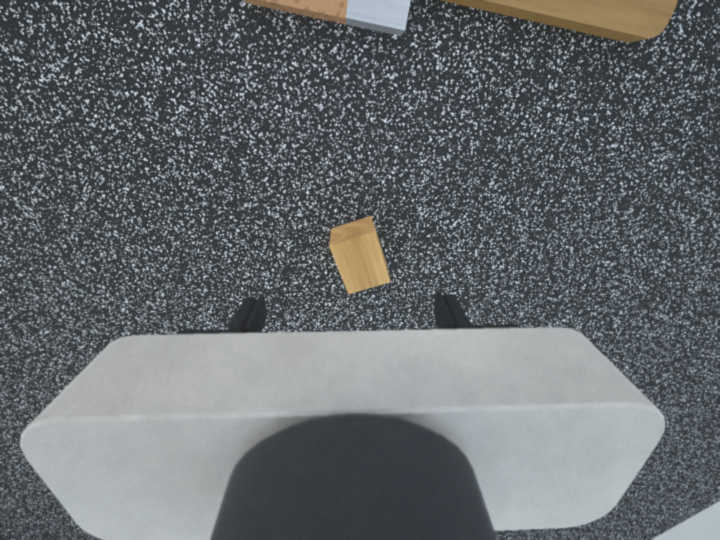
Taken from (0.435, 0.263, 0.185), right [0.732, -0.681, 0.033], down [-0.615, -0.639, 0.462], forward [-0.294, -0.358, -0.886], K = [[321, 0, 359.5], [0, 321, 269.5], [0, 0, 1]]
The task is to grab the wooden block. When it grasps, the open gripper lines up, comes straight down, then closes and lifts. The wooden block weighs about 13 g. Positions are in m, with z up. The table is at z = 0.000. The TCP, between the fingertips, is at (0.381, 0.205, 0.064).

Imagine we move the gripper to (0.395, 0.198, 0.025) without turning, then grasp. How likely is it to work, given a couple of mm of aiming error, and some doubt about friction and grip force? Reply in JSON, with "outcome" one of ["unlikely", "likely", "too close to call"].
{"outcome": "too close to call"}
